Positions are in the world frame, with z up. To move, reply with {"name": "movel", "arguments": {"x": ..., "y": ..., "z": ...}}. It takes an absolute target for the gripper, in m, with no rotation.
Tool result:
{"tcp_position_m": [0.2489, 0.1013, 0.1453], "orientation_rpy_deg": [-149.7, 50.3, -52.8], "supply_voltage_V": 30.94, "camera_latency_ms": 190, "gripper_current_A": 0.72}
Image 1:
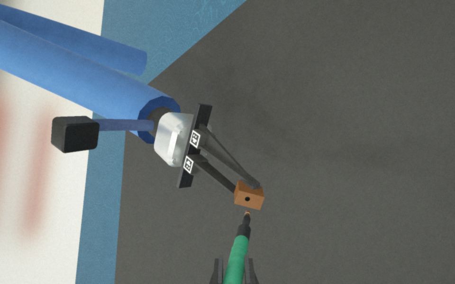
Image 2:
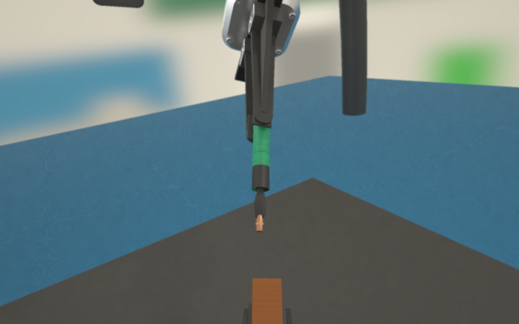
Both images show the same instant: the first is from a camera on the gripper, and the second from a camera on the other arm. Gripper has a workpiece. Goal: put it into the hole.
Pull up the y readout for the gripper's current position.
0.1013
